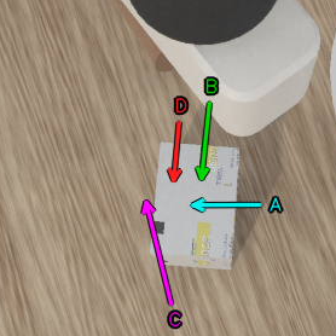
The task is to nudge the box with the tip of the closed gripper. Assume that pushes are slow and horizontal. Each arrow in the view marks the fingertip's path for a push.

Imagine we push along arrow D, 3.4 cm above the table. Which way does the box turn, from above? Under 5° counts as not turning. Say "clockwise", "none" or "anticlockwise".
anticlockwise
